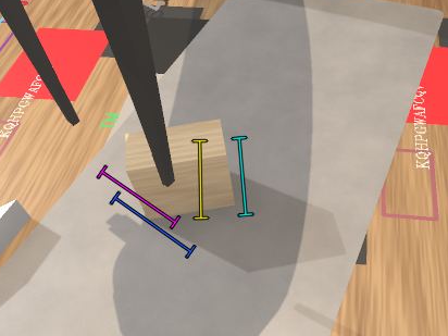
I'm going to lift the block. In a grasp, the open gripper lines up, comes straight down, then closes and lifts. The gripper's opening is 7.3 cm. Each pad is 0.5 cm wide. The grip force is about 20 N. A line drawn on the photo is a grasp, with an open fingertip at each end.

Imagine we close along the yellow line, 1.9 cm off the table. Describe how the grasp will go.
It's held firmly, and lifts cleanly.
